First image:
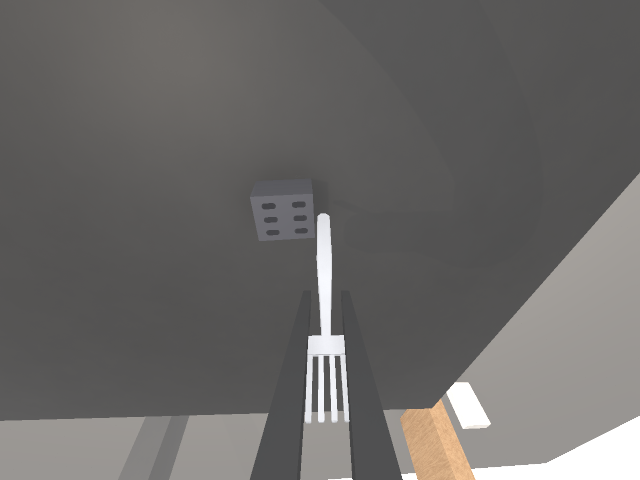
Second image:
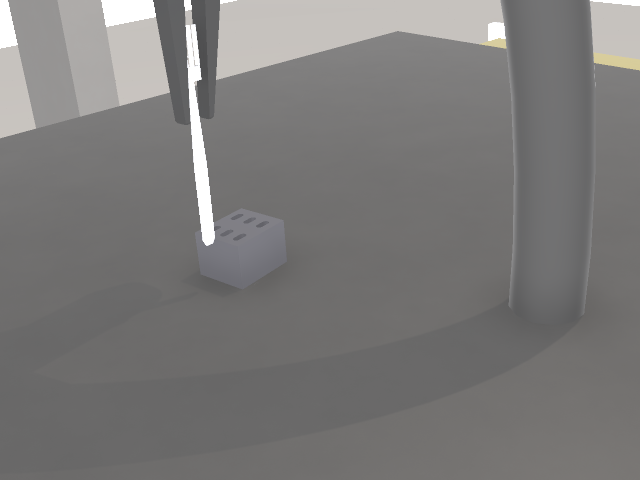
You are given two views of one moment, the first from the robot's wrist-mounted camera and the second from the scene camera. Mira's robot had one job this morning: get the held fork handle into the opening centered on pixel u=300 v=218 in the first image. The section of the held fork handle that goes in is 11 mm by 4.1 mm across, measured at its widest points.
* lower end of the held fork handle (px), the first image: (323, 214)
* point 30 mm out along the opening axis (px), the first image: (300, 236)
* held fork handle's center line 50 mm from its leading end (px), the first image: (324, 249)
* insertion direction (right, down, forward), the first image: [-0.09, -0.57, 0.82]
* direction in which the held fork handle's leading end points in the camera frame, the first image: [-0.02, -0.62, 0.79]
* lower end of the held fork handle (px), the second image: (209, 243)
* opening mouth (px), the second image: (226, 233)
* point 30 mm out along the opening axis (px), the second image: (222, 197)
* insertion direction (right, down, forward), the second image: [0.06, 0.89, 0.44]
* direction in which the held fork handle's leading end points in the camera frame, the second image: [0.06, 0.93, 0.36]
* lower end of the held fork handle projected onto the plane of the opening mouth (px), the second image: (209, 244)
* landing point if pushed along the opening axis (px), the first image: (323, 214)

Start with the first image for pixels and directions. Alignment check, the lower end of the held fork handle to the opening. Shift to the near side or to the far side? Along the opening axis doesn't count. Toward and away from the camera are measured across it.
far side

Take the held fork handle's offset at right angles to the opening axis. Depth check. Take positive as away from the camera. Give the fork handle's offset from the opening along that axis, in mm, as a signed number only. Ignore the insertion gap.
-2

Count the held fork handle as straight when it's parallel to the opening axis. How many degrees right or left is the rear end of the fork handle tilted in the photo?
4° left.

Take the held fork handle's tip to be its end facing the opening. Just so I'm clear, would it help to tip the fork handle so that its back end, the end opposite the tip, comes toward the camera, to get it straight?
Yes

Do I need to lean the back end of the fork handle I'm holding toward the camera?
Yes.

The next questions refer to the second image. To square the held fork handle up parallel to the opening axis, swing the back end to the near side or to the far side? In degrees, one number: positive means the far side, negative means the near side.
-5

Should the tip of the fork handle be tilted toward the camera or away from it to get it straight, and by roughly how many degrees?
Away from the camera, 5°
